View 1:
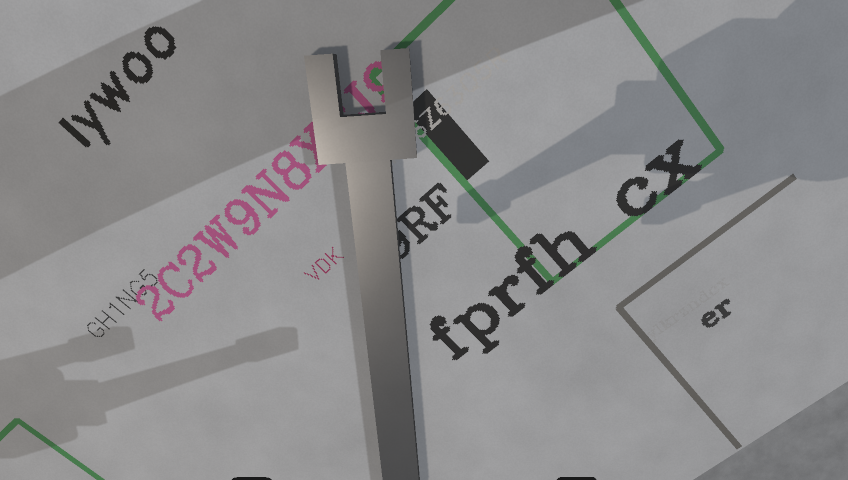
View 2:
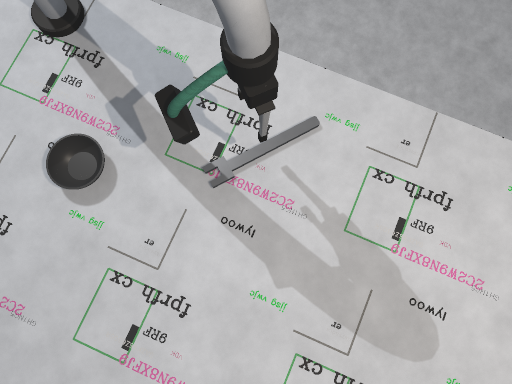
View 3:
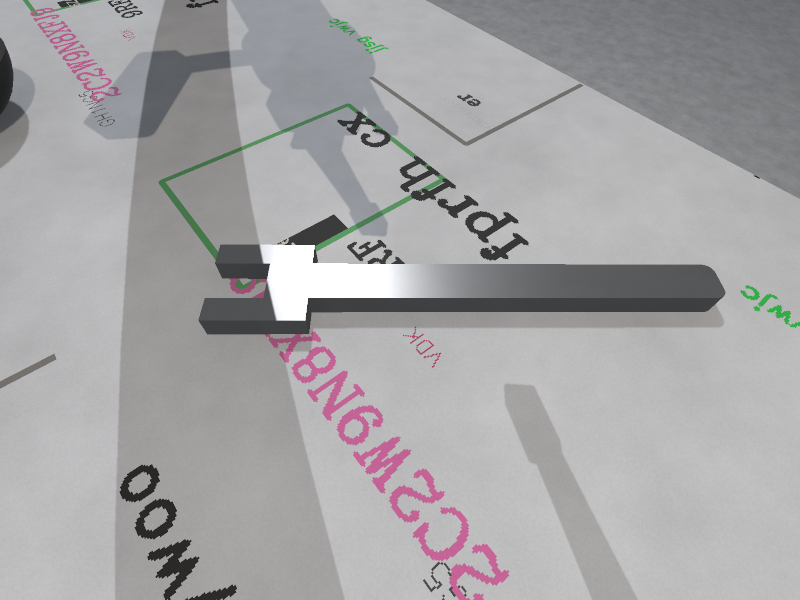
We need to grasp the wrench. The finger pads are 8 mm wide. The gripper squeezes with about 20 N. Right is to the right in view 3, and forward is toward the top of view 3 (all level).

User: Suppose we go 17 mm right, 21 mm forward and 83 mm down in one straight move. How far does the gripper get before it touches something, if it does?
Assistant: All the way
